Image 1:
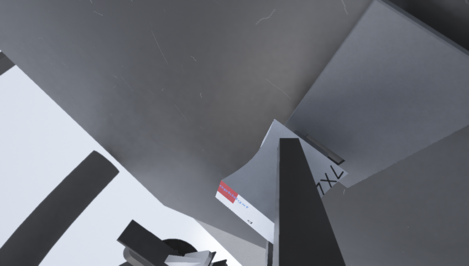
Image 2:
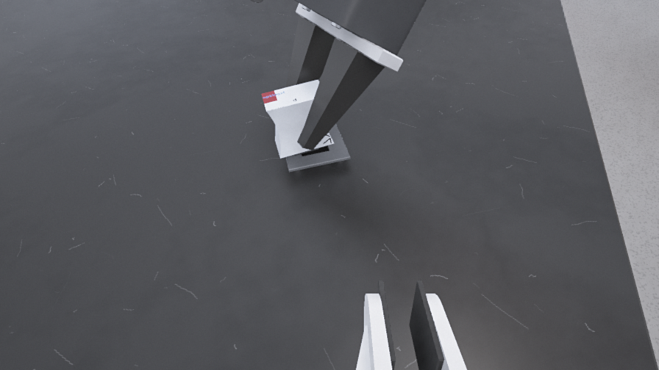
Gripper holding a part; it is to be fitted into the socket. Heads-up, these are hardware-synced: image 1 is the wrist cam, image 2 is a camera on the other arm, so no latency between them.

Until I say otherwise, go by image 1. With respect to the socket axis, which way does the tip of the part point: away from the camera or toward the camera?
away

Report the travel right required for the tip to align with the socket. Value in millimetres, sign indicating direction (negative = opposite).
+5.5

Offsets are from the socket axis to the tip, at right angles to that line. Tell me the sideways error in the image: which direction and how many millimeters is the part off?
Left, 5.5 mm

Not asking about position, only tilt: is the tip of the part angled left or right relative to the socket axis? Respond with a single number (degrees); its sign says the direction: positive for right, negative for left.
+2.4

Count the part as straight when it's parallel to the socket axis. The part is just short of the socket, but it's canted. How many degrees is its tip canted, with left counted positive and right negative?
-2.4°

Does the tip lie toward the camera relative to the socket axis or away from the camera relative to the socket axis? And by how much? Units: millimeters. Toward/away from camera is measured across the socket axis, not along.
toward, 1.0 mm

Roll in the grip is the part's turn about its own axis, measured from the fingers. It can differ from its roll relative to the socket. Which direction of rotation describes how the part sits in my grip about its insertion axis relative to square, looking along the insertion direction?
Clockwise

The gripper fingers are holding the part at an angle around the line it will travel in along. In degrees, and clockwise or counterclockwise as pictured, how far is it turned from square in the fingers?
11.4 degrees, clockwise

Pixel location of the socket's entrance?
(322, 150)

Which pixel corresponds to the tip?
(309, 144)

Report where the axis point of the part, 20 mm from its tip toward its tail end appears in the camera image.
(283, 180)

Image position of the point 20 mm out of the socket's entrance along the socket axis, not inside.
(298, 188)

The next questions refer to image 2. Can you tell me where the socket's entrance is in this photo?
(314, 149)

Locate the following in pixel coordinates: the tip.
(305, 149)

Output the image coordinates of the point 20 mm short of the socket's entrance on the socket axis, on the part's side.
(311, 124)

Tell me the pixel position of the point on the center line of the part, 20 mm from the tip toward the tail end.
(299, 123)

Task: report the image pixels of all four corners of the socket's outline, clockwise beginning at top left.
(300, 149), (326, 143), (329, 150), (302, 156)

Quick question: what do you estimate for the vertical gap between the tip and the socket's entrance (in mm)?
1.4 mm

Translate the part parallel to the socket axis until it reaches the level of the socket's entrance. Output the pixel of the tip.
(306, 151)

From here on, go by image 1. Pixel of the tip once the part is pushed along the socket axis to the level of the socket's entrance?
(311, 142)

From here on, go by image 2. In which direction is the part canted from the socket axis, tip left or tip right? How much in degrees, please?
right, 2.9 degrees

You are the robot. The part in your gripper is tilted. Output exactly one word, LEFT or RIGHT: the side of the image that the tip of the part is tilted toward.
RIGHT
